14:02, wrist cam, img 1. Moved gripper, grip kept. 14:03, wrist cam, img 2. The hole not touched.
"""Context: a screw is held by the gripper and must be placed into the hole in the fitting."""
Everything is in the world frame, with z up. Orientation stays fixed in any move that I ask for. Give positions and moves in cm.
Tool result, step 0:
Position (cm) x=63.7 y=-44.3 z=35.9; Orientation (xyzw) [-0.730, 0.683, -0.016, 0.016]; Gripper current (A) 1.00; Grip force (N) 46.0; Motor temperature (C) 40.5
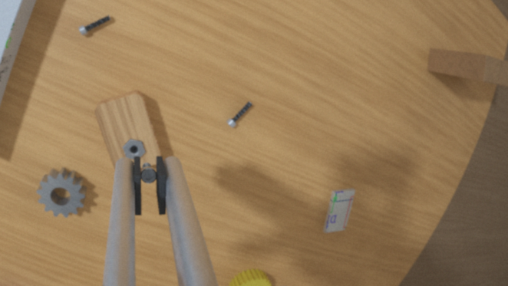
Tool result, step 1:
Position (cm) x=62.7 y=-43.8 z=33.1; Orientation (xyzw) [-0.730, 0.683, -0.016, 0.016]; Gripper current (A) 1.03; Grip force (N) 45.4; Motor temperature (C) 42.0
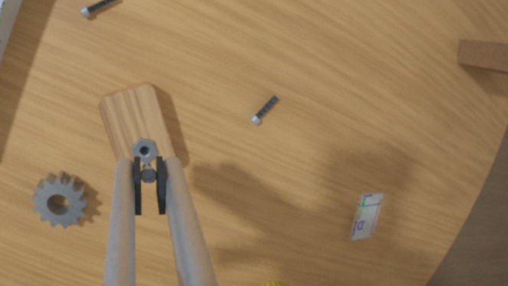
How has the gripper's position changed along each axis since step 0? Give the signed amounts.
x=-1.0 y=0.5 z=-2.8

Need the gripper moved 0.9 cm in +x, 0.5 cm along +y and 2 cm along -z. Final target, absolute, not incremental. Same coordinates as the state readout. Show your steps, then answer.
Now at x=62.7 y=-43.8 z=33.1
Move by x=0.9 y=0.5 z=-2.0
x: 62.7 + 0.9 = 63.6
y: -43.8 + 0.5 = -43.3
z: 33.1 - 2.0 = 31.1
Answer: x=63.6 y=-43.3 z=31.1

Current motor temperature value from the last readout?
42.0 C
